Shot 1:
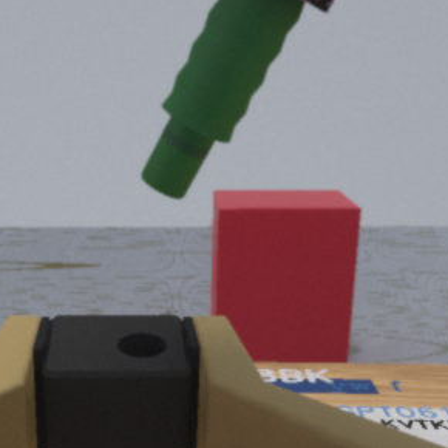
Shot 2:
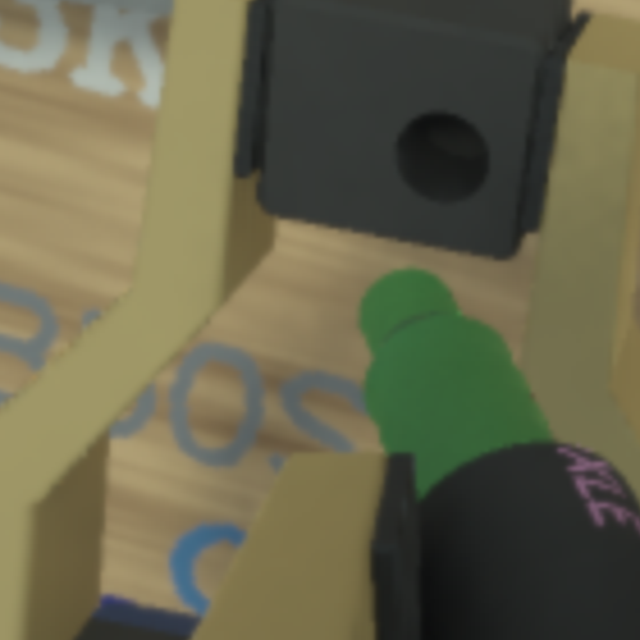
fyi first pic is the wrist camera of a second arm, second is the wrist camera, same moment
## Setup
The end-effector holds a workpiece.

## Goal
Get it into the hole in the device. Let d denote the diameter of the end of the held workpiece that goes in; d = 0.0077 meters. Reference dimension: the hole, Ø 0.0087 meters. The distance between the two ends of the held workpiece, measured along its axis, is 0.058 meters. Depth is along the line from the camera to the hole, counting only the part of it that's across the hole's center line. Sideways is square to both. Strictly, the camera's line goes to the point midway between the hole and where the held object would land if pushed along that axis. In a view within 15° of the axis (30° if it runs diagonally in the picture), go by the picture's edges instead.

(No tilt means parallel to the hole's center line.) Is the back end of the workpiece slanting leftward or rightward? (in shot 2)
It slants rightward.

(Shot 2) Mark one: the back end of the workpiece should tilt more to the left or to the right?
left
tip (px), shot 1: (162, 186)
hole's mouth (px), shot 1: (142, 345)
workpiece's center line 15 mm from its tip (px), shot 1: (208, 99)
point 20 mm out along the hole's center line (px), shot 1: (143, 238)
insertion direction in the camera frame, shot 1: [0.00, 0.88, 0.47]
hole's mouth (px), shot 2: (442, 157)
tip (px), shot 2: (404, 308)
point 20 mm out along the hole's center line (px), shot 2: (395, 249)
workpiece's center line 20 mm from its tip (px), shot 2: (470, 447)
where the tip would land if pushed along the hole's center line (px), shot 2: (471, 168)
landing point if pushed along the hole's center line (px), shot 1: (157, 346)

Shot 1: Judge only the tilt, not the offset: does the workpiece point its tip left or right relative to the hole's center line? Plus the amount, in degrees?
26 degrees left

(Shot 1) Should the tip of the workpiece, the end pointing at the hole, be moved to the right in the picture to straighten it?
Yes

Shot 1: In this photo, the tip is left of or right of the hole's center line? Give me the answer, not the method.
right

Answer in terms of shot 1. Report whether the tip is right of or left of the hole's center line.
right
